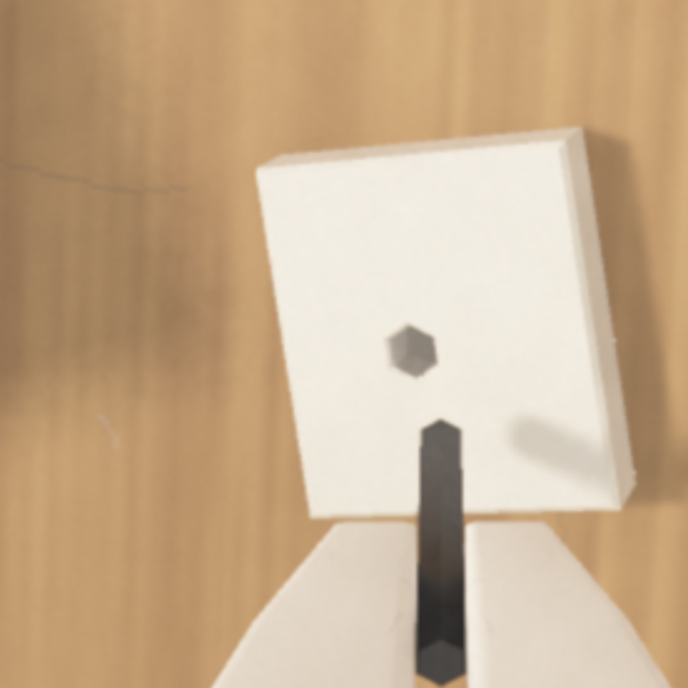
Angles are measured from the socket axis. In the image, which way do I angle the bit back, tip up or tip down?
Tip down
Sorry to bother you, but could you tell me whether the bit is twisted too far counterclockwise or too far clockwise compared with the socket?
Clockwise
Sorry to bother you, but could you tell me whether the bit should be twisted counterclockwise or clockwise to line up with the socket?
Counterclockwise
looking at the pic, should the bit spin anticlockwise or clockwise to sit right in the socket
anticlockwise
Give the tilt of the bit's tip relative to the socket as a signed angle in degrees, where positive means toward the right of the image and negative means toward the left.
-18°
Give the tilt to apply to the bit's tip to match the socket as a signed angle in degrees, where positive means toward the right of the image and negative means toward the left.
+18°
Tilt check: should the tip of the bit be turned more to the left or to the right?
right
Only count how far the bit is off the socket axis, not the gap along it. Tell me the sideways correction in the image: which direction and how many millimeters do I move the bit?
Left, 4.7 mm
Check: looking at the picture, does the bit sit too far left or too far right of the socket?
Too far right
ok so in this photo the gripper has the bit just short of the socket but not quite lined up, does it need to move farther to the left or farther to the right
farther to the left
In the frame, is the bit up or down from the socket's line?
It's down from the line in the frame.
